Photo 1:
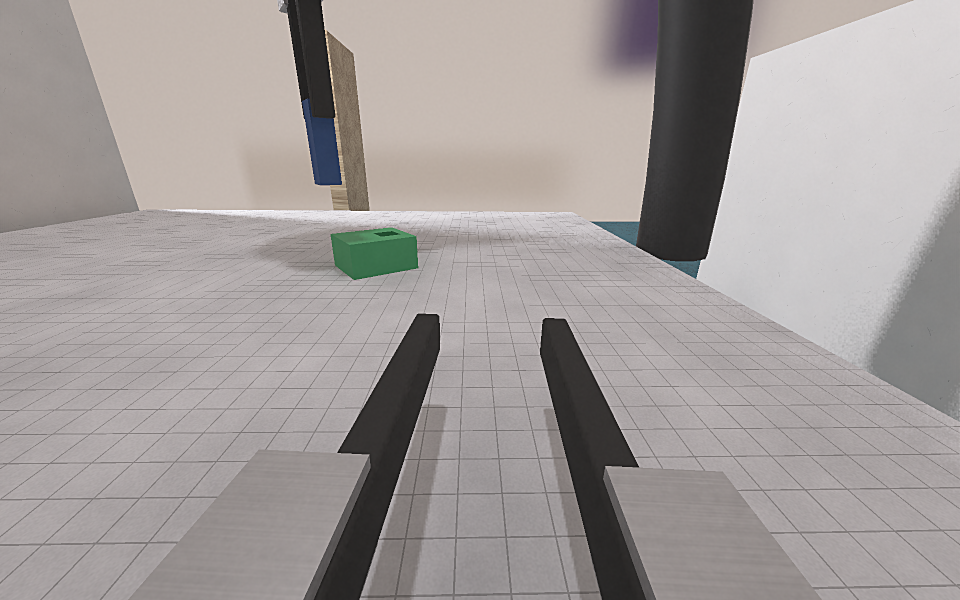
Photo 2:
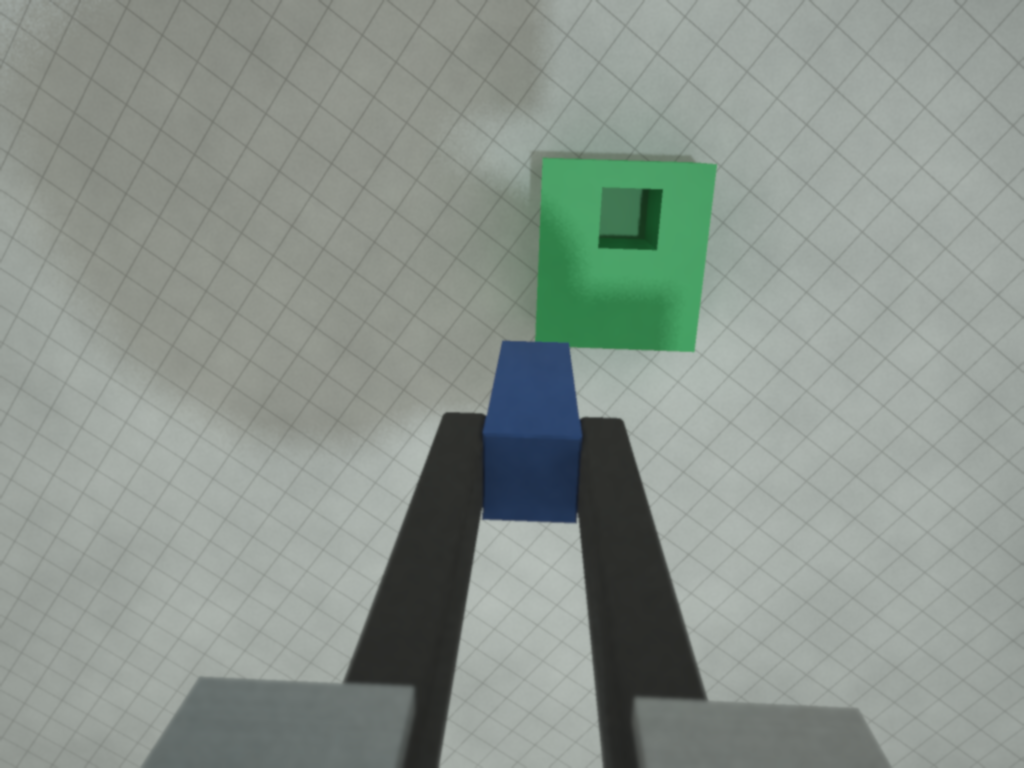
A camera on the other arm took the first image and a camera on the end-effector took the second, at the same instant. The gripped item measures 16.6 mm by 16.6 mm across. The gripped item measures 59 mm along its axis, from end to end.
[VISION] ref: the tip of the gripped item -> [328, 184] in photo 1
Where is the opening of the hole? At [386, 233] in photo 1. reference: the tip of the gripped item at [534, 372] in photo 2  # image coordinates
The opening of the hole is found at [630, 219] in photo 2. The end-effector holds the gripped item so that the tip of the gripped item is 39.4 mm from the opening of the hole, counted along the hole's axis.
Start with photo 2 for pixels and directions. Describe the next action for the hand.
Move the gripped item 26.8 mm to the right and 34.3 mm toward the top of the picture. Then push it straight in.
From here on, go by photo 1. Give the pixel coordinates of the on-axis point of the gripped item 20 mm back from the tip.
[324, 157]
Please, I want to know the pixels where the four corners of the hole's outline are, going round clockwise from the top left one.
[373, 233], [392, 231], [400, 234], [381, 236]
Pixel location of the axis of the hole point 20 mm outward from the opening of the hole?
[384, 209]
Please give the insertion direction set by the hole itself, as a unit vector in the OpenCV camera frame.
[-0.01, 0.93, 0.37]
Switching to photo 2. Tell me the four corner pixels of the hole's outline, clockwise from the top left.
[602, 187], [663, 189], [657, 250], [597, 248]
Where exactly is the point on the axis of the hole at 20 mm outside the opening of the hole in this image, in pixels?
[639, 226]
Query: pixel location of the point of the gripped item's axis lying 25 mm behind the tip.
[533, 408]
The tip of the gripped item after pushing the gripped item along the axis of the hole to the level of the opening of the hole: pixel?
[535, 333]
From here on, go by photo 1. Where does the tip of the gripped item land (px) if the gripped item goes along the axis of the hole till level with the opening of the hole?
[335, 233]
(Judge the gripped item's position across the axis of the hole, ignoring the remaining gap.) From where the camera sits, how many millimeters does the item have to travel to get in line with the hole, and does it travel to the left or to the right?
41.4 mm, to the right
